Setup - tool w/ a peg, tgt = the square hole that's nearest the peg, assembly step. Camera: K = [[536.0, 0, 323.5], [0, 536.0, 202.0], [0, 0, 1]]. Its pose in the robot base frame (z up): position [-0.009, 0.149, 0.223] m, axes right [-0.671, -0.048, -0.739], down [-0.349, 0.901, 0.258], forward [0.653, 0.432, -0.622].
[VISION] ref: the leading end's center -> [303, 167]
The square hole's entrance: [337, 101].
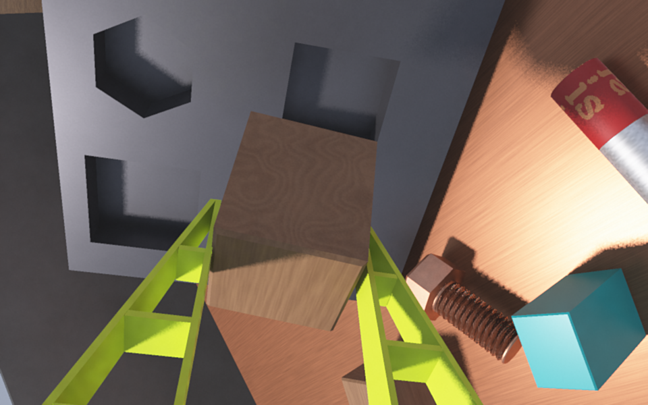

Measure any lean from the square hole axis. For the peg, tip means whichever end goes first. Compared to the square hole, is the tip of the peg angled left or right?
Right.
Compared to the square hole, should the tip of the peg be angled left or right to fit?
Left.
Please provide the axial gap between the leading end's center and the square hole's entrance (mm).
60.3
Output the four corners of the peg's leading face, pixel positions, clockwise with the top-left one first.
[254, 112], [372, 141], [344, 213], [243, 190]
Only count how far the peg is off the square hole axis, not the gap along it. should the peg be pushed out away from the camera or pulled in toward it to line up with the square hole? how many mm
pushed out away from the camera, 4.8 mm
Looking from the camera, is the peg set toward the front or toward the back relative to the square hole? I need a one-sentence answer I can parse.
It is set toward the front.
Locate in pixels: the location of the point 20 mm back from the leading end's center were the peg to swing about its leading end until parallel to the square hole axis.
[304, 201]
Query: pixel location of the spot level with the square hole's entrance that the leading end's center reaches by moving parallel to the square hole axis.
[301, 94]
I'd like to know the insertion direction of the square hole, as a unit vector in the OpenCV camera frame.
[-0.05, -0.58, 0.81]
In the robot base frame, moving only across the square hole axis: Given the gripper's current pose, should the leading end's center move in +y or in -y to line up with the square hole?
+y
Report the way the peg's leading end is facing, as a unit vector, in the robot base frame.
[0.61, -0.40, -0.68]
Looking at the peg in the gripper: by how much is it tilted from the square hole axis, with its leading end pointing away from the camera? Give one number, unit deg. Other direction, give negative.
-13
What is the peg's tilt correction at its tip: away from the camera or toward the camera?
The tip needs 13° away from the camera.
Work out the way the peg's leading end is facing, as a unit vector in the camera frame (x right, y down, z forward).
[0.12, -0.75, 0.65]
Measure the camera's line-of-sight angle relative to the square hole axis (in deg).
25
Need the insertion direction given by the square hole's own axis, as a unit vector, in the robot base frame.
[0.76, -0.17, -0.62]
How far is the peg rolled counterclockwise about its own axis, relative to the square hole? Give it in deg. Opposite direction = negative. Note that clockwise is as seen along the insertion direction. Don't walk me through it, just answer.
-2
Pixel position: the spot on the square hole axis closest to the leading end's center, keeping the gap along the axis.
[348, 175]
